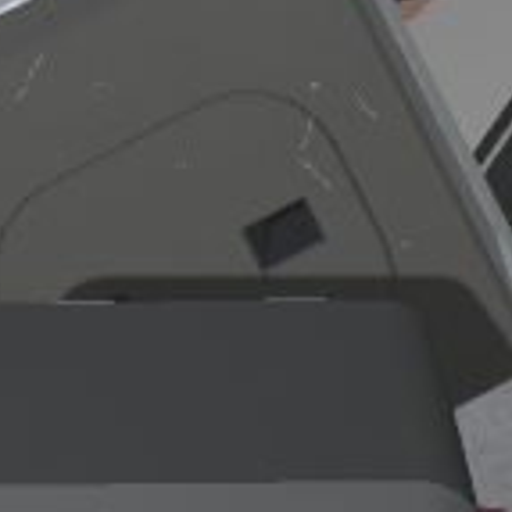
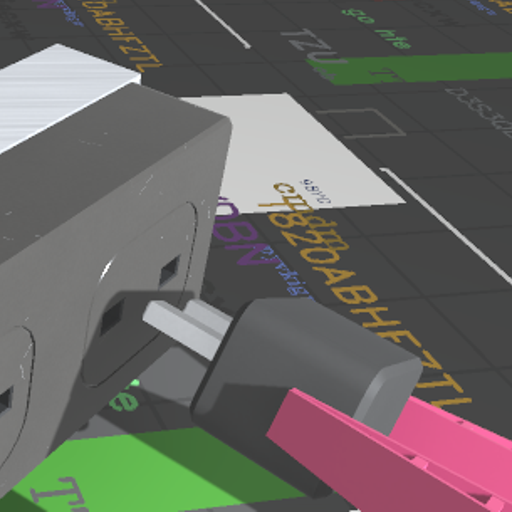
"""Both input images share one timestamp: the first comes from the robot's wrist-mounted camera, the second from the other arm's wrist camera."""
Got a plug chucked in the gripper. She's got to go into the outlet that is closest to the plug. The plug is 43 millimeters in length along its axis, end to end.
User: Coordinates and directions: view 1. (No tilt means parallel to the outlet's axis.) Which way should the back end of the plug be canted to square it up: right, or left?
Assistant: It should be canted left.

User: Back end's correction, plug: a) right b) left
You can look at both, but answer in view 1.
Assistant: b

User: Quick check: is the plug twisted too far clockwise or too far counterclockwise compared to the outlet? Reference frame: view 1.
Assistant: clockwise

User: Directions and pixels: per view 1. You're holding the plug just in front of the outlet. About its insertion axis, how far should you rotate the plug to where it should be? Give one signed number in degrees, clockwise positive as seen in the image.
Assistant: -27°

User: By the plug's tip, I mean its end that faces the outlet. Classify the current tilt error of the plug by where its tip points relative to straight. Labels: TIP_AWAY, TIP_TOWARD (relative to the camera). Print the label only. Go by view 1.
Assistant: TIP_TOWARD
